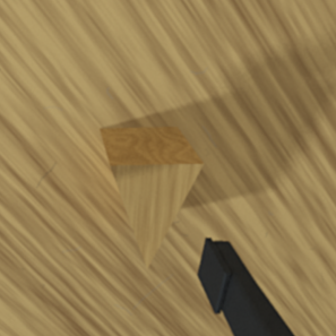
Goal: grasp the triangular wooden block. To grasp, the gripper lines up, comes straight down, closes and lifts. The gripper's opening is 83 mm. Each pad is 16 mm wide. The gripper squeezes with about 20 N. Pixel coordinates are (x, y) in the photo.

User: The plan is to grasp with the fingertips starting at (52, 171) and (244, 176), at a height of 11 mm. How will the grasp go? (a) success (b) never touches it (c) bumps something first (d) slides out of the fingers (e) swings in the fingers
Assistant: a
